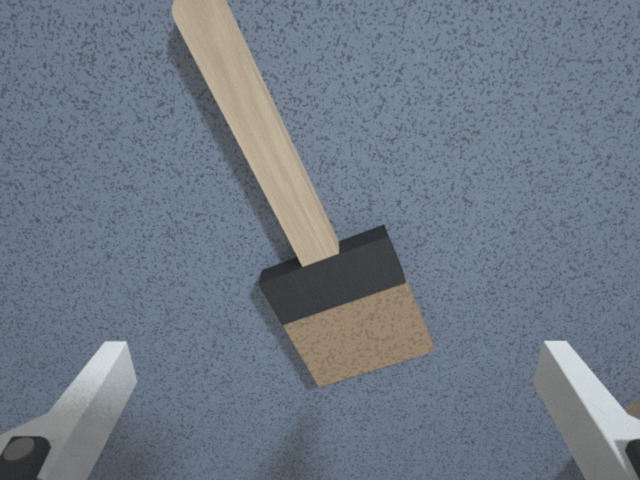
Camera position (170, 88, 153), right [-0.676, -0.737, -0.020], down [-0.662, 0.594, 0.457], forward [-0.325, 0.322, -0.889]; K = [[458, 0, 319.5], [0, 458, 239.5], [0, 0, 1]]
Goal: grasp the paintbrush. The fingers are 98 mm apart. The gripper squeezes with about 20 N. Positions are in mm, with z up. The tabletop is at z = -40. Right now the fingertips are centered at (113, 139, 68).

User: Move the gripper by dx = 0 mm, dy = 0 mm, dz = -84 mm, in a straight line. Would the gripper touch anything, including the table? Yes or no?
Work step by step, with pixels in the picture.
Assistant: Path of the gripper's tip: (332, 362) to (331, 217)
Height above the table: 108 mm to 24 mm
Nothing is in the way.
Answer: No

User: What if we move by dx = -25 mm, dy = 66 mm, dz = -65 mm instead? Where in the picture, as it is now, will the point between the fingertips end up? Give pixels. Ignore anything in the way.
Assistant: (256, 368)

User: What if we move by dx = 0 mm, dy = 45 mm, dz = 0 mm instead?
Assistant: (210, 446)

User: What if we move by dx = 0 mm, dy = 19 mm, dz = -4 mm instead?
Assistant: (278, 388)

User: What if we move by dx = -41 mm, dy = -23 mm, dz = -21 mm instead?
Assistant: (482, 353)

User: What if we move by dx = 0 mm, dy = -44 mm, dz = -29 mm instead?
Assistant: (456, 202)

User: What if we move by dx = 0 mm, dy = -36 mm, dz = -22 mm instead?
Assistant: (437, 232)

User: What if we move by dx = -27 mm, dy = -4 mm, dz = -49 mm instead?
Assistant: (391, 304)

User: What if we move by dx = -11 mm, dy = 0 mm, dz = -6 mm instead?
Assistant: (360, 371)
